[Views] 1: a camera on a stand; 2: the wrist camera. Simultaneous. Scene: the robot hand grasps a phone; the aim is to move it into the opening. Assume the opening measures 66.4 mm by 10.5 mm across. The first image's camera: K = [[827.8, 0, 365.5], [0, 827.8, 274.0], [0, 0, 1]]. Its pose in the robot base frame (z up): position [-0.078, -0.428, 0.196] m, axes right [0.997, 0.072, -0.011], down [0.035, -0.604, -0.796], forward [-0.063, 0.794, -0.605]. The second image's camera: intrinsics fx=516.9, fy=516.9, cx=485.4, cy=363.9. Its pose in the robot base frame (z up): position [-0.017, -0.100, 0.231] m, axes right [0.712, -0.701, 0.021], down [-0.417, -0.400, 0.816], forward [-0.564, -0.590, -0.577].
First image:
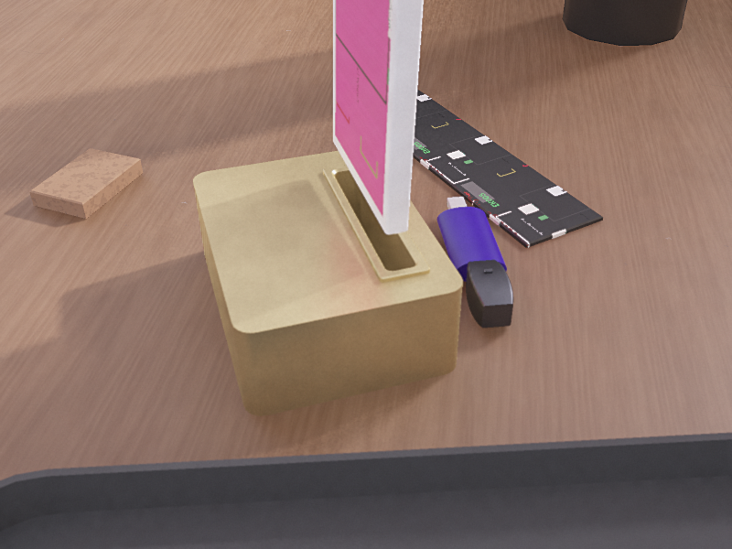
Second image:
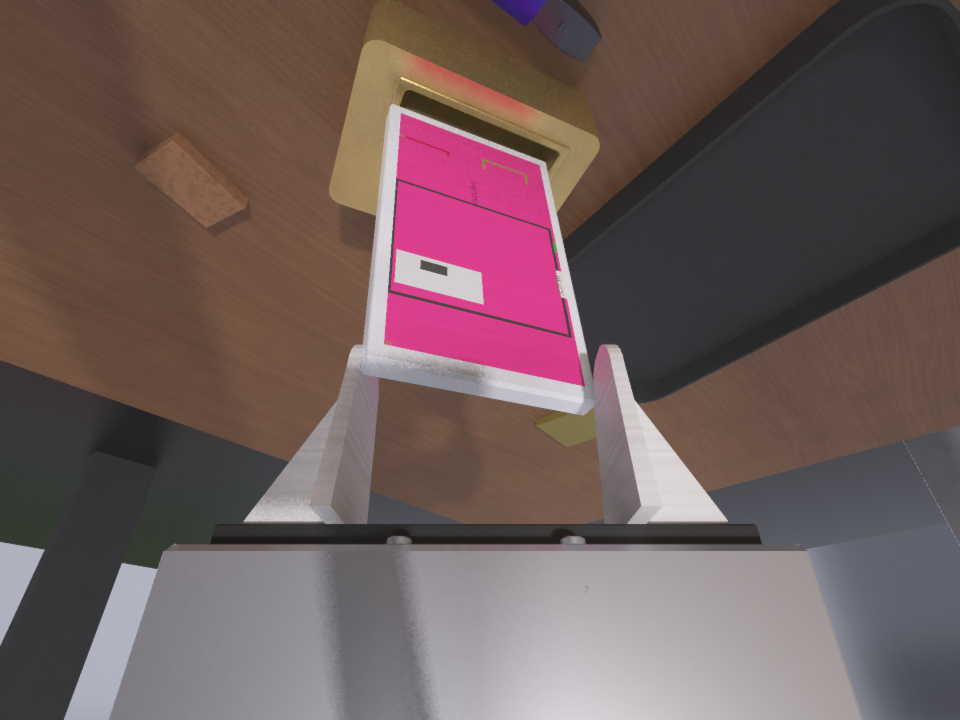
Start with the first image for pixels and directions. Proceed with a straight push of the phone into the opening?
No. Move the phone 1 mm to the right and 5 mm toward the viewer. Then guide it straight in.
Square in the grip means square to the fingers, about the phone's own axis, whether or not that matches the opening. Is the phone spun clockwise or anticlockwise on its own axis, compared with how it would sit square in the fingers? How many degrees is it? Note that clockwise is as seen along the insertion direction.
clockwise, 24 degrees
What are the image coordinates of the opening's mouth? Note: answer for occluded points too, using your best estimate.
(371, 213)
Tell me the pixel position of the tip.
(367, 184)
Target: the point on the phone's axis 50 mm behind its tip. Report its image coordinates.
(371, 48)
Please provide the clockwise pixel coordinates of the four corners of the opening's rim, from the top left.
(332, 170), (358, 166), (418, 264), (387, 270)
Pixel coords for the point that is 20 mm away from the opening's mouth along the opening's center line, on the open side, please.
(371, 163)
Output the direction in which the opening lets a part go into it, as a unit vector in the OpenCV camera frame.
[0.01, 0.80, 0.60]
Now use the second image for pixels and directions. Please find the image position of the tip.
(469, 141)
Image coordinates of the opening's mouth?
(482, 134)
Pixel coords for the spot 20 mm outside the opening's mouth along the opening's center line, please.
(482, 164)
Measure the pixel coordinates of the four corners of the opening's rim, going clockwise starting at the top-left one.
(405, 88), (560, 154), (548, 174), (397, 114)
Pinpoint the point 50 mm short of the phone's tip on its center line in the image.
(475, 226)
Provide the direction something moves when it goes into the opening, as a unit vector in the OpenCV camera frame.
[-0.02, -0.82, 0.58]
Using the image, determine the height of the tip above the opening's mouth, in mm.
9 mm
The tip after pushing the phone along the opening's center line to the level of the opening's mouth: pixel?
(469, 129)
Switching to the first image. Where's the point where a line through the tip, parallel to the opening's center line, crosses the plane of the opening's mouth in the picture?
(367, 205)
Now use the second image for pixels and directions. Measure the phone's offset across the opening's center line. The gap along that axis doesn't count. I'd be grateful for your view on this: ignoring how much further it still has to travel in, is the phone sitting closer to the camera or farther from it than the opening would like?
closer
